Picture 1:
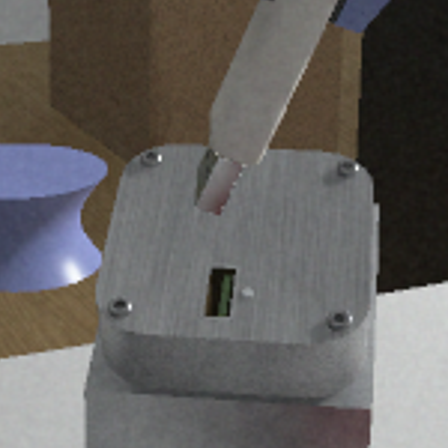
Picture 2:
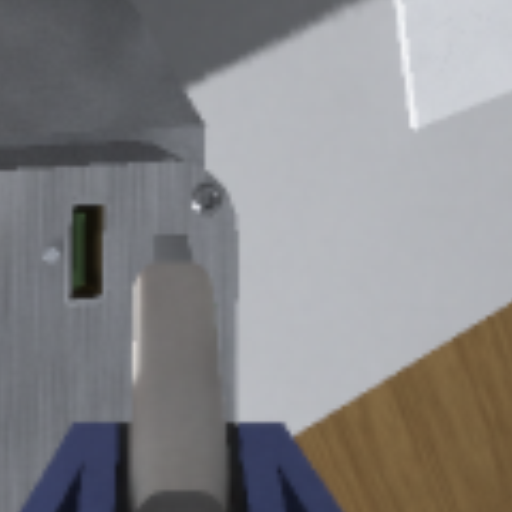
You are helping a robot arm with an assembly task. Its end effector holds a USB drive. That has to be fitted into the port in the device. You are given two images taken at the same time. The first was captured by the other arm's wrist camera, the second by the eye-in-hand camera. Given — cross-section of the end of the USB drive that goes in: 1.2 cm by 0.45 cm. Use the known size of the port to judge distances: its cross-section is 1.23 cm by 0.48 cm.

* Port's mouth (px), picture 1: (220, 292)
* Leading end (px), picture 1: (208, 192)
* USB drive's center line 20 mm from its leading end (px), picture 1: (252, 97)
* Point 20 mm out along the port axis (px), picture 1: (217, 215)
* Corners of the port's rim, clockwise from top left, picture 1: (210, 267), (236, 268), (229, 317), (203, 316)
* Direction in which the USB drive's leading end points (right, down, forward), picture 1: [-0.36, 0.76, 0.54]
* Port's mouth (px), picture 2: (86, 251)
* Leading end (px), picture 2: (172, 282)
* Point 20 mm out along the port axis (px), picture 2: (139, 291)
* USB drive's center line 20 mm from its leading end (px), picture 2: (174, 369)
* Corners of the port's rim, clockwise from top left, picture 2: (71, 205), (104, 203), (101, 296), (69, 300)
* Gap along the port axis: 28.3 mm
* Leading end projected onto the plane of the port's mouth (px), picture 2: (93, 227)
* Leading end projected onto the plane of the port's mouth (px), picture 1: (213, 304)

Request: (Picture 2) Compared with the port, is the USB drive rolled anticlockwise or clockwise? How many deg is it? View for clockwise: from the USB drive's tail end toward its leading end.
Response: 3 deg anticlockwise

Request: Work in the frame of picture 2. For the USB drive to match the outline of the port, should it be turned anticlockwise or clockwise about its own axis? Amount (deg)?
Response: 3 deg clockwise

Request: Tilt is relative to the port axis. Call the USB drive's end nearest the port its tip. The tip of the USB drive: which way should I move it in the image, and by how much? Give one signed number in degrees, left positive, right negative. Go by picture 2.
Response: 22°

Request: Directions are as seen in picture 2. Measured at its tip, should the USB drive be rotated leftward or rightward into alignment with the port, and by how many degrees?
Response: Leftward, 22°

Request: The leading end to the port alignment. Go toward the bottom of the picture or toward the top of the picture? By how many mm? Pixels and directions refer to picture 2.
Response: 3.1 mm down

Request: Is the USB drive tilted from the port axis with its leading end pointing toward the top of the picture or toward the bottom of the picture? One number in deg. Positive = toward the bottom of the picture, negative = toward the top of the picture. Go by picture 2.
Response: -10

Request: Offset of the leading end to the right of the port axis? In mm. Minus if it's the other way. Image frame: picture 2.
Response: 1.0

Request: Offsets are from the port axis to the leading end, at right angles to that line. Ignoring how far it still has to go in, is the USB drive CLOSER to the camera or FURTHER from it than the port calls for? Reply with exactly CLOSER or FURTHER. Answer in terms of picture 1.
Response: CLOSER

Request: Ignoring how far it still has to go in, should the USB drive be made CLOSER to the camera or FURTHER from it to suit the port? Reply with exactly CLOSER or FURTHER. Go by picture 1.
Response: FURTHER
